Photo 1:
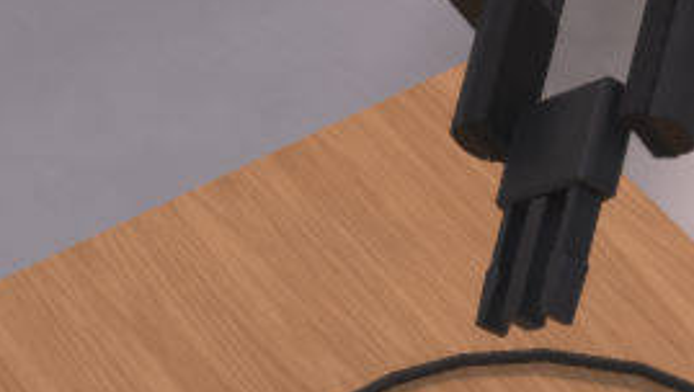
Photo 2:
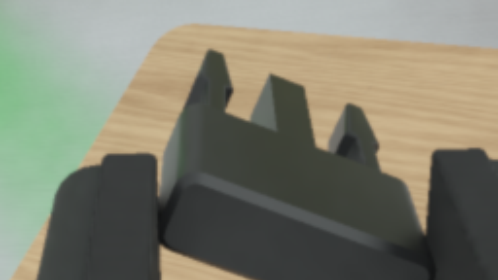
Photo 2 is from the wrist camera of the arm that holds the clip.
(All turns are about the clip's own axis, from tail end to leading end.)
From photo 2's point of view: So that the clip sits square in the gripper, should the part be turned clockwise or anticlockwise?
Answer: Anticlockwise
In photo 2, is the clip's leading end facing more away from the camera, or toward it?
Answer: Away
